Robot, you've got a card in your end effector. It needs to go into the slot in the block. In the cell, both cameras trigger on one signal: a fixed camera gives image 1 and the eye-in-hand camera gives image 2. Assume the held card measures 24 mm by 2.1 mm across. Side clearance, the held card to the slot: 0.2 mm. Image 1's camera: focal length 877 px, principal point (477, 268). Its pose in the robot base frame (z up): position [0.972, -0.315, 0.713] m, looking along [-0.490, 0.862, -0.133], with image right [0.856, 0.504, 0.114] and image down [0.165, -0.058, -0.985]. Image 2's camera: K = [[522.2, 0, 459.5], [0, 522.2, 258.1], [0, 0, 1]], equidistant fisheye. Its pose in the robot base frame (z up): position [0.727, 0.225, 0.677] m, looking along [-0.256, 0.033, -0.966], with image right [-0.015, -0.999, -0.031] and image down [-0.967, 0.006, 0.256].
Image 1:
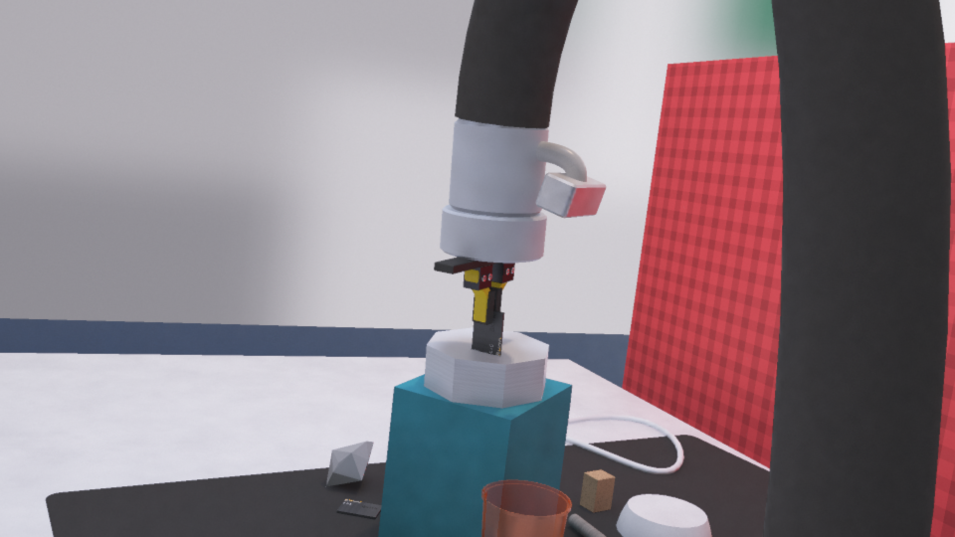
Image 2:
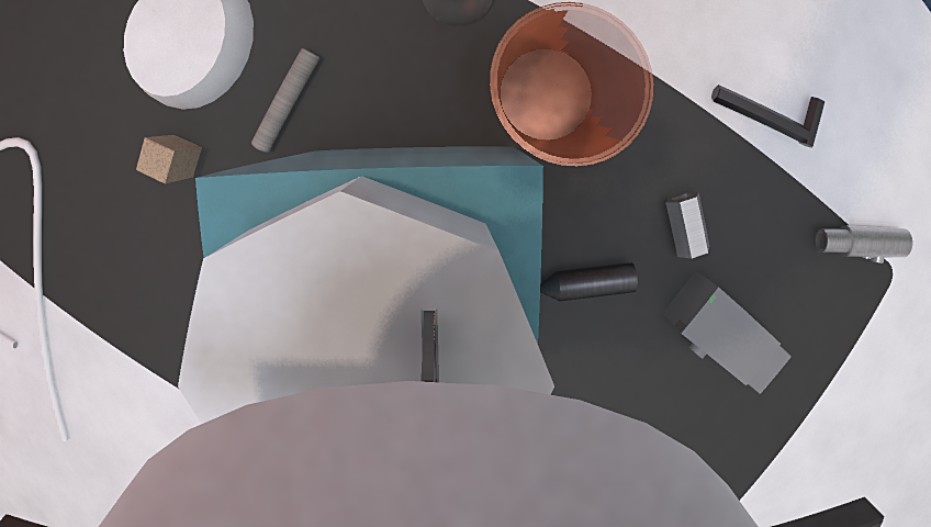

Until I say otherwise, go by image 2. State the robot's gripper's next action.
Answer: It's lined up and straight, so slide it straight in.

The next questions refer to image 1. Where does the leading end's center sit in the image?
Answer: (486, 352)

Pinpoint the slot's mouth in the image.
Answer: (486, 352)

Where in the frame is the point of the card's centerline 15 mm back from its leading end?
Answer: (487, 332)

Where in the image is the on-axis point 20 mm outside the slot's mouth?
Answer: (488, 325)

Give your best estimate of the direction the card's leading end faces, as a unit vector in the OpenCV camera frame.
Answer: [-0.07, 0.98, 0.20]

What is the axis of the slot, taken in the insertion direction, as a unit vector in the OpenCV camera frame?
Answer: [-0.08, 0.98, 0.20]

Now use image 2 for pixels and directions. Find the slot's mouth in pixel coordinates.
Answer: (430, 360)

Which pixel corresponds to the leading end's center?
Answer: (430, 360)

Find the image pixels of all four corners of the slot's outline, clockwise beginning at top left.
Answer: (423, 311), (434, 311), (437, 405), (427, 406)

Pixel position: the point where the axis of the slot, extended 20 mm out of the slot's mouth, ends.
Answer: (430, 405)

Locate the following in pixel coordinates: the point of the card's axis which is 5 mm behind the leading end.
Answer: (430, 370)

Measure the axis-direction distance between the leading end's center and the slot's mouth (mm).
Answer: 0.2 mm

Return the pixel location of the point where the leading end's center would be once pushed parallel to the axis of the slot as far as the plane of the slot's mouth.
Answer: (430, 360)

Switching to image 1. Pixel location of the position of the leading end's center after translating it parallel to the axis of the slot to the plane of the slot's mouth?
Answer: (486, 352)
